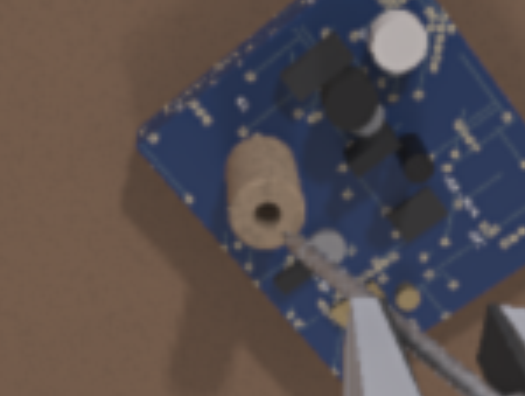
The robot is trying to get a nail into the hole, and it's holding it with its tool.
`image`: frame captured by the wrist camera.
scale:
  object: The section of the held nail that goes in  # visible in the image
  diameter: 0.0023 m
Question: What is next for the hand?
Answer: Tilt the nail's back end 23° left and 7° toward the camera, pivoting on its tip. Shift the nail 1.4 mm left and 1.2 mm toward the camera. Then guide it straight in.
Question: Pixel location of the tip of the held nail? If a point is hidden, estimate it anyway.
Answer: x=282, y=232
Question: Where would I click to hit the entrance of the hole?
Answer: x=267, y=215
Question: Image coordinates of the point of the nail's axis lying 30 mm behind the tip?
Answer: x=429, y=353
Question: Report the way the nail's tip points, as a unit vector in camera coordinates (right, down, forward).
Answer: [-0.36, -0.47, 0.80]
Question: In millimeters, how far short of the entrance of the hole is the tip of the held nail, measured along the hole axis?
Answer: 3.0 mm
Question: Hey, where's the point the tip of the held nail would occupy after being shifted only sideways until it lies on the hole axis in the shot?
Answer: x=268, y=224
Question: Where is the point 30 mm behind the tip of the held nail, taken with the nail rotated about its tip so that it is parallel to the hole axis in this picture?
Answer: x=304, y=354
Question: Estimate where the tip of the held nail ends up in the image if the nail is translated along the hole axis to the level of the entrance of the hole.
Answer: x=280, y=222
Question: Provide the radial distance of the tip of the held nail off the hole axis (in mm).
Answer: 1.9 mm
